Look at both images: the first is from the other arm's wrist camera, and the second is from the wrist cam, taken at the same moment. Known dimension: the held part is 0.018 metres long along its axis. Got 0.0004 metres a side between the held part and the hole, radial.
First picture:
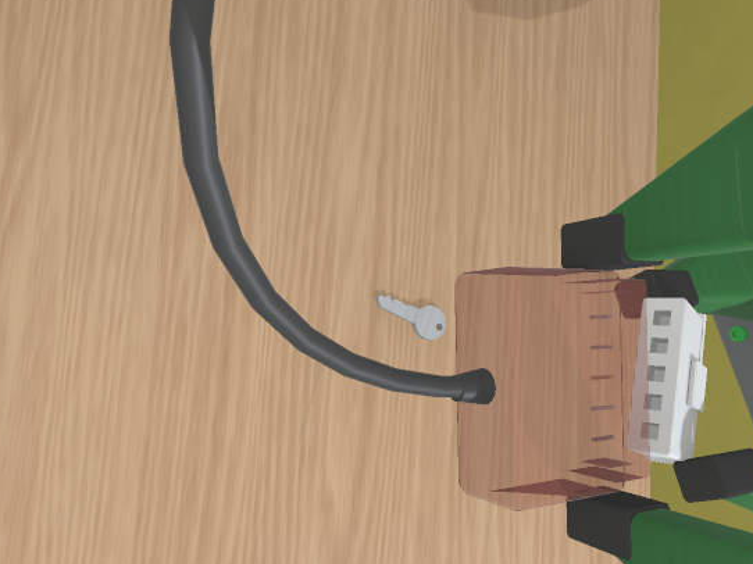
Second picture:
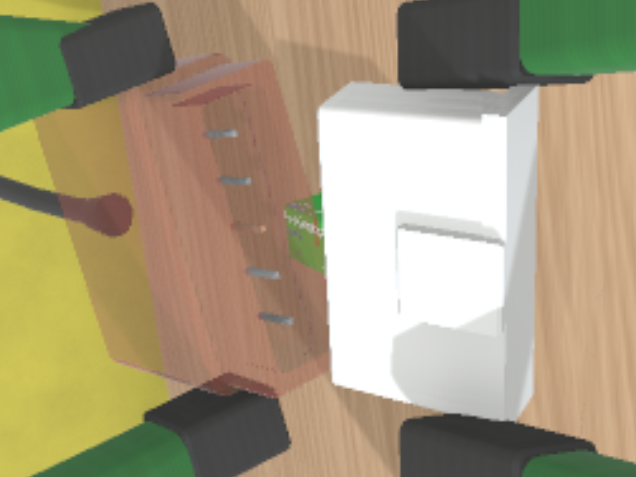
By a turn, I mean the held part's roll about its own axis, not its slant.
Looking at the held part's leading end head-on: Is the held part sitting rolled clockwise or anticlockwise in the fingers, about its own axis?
Clockwise
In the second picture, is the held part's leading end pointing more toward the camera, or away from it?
Away
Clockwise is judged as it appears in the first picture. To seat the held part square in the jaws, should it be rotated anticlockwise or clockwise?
Anticlockwise
